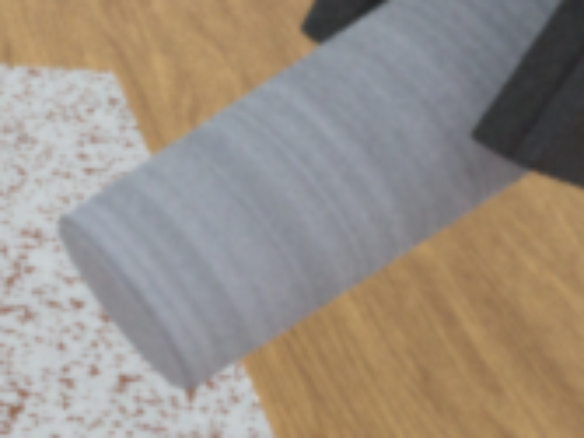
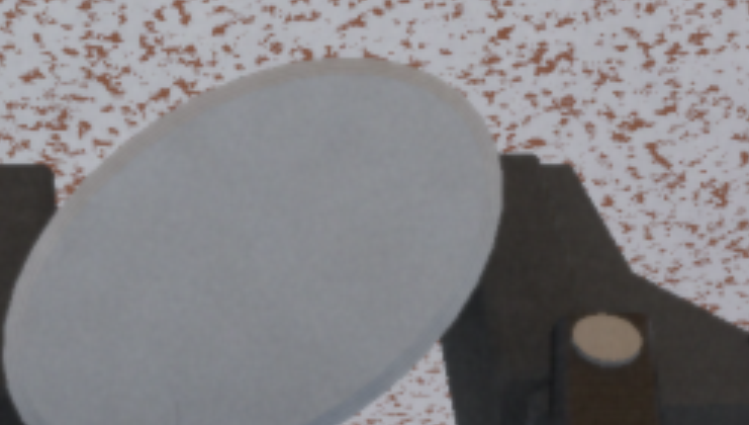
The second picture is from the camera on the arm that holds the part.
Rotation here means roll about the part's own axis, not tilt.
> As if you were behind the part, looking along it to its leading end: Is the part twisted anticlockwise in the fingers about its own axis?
yes
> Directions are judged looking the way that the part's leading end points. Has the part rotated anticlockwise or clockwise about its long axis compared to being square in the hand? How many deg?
anticlockwise, 32°
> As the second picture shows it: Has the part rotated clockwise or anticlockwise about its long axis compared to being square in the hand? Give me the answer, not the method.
anticlockwise
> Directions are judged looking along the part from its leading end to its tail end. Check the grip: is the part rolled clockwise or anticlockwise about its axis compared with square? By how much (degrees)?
clockwise, 32°
